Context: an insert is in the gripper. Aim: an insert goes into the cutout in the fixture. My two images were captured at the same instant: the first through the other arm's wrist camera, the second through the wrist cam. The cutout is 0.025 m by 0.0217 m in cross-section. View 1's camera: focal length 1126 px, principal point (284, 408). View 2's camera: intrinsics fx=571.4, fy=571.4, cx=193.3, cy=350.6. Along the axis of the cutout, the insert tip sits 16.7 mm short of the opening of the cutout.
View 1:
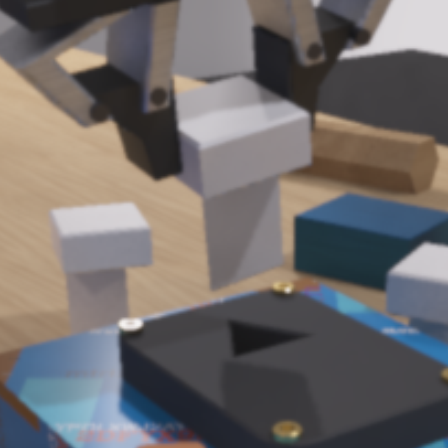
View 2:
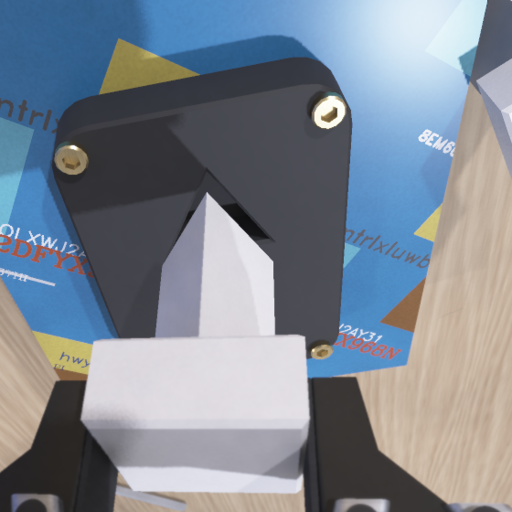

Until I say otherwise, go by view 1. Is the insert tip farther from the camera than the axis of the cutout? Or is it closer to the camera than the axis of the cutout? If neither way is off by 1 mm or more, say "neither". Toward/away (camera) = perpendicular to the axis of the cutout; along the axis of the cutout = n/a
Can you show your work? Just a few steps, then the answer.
View 1: tip at (234, 270), cutout at (257, 336)
View 2: tip at (214, 238), cutout at (215, 226)
Let g be the gap along the axis, d the offset away from view 1's camera, and s the offset to the right in view 1
s ≈ -6.2 mm
In view 1 it looks 18.6 mm out along the axis: 0.92 g + 0.39 d = 18.6
In view 2 it looks 2.4 mm out along the axis: 0.63 g - 0.66 d + 0.42 s = 2.4
Solving: g = 16.7 mm, d = 8.3 mm
Final answer: Farther

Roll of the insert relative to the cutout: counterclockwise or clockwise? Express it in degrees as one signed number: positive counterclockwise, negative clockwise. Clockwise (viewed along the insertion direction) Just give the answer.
-2

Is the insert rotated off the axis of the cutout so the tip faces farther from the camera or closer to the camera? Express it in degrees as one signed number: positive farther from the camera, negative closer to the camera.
11

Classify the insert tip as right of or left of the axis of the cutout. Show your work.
Tip at (234, 270), cutout at (257, 336)
Gap along the axis ≈ 16.7 mm
Pushed straight in, it lands at (235, 325)
Its miss has a component of 21.9 px left
Scale that way ≈ 3.55 px/mm
Offset = 21.9 / 3.55 = 6.2 mm
Final answer: Left

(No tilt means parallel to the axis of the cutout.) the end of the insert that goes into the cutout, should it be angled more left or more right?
left

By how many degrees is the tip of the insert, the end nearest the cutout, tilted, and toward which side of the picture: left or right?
3° to the right
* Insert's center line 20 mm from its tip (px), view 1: (229, 205)
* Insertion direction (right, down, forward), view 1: [0.00, 0.89, 0.45]
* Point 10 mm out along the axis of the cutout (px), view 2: (220, 254)
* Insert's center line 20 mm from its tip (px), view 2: (210, 321)
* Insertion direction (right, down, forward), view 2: [-0.07, -0.77, 0.63]
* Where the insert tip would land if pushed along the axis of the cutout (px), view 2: (206, 190)

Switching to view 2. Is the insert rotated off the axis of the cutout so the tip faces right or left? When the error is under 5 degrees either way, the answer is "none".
Right

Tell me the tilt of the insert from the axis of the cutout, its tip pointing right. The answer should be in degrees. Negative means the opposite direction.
8
